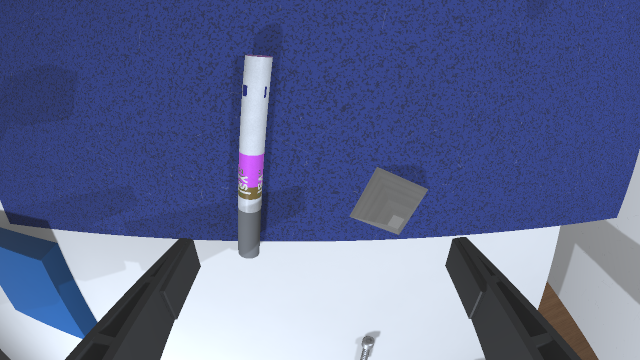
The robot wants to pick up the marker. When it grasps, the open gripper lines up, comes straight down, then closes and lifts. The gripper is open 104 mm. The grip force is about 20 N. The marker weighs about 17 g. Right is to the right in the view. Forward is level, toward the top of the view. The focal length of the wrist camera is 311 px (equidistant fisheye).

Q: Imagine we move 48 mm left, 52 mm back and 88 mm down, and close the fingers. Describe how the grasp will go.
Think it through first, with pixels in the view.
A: Open fingertips: (192, 230) and (328, 233)
Their height above the table: 5 mm
Way in: clear.
The fingers overlap it by 11 mm from their tips.
Width at the pads: 16 mm
Once gripped, the pads press on it head-on.
Weight: about 17 g
Center of mass: (250, 167), 54 mm horizontally from the middle of where it's gripped
The pads can hold that.
Answer: It's held firmly, and lifts cleanly.

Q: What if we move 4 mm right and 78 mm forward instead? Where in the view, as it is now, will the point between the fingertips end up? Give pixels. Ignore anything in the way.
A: (336, 43)

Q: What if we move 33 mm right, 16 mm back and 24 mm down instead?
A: (390, 249)

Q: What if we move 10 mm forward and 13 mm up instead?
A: (322, 257)

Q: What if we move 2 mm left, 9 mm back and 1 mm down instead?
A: (317, 271)
